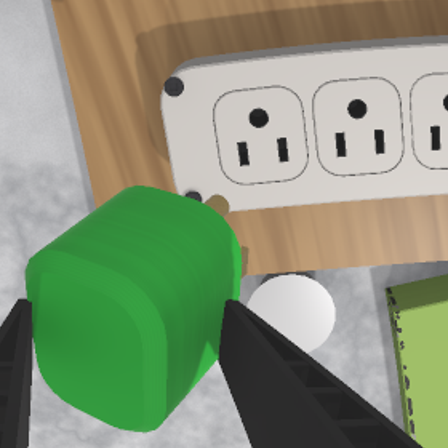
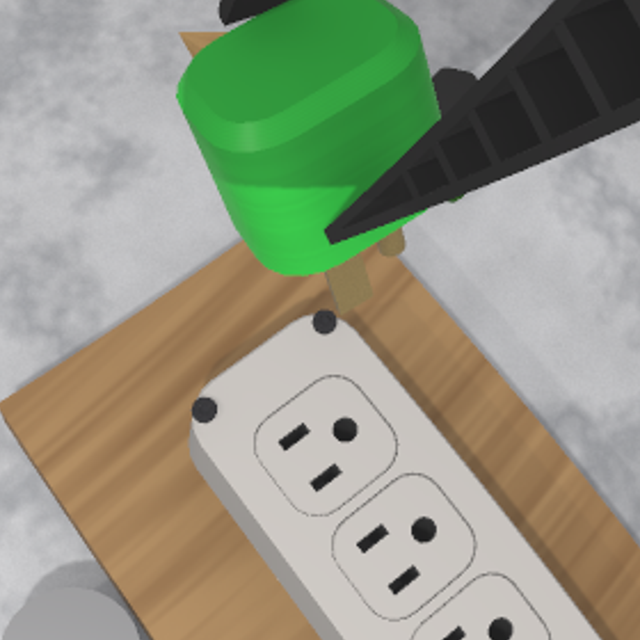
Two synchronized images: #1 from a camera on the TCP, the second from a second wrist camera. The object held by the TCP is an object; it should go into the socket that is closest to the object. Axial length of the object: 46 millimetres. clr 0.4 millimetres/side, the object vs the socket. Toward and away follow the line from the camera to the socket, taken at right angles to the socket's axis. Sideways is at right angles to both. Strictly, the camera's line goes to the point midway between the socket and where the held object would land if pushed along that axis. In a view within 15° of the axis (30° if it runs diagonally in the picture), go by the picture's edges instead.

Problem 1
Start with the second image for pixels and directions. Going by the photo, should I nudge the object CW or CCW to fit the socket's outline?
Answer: Nudge it 12° CCW.

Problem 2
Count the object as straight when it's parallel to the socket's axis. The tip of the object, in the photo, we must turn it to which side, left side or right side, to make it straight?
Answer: left

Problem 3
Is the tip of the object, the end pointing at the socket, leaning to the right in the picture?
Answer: Yes

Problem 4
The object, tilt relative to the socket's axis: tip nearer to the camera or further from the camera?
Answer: nearer

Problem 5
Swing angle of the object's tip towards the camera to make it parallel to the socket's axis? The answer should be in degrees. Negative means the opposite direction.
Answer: -6

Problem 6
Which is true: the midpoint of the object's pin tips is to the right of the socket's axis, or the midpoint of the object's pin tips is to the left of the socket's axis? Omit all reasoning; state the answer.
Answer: left

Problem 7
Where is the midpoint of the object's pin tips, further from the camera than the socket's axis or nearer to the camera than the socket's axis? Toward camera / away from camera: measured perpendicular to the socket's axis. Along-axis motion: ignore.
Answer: further

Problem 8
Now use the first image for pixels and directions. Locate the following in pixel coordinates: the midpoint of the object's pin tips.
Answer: (219, 228)

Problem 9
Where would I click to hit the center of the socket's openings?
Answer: (261, 136)

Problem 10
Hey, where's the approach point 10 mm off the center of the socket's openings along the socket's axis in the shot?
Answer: (262, 143)

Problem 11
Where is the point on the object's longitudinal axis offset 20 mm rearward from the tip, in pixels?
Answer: (169, 276)

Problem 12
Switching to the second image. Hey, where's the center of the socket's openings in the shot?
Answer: (326, 444)

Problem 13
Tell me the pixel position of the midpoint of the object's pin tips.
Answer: (364, 266)

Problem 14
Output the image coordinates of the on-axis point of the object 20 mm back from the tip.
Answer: (336, 181)

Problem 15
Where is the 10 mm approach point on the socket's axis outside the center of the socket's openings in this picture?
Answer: (333, 433)

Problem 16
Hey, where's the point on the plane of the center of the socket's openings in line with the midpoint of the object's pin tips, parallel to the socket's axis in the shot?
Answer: (300, 410)

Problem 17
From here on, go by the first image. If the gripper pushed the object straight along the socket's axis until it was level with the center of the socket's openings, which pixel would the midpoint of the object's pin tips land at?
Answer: (227, 139)

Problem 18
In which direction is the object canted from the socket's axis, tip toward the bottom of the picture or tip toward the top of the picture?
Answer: up

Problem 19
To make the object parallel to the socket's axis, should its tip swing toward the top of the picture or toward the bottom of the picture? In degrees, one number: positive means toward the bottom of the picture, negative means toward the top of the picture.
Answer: 11
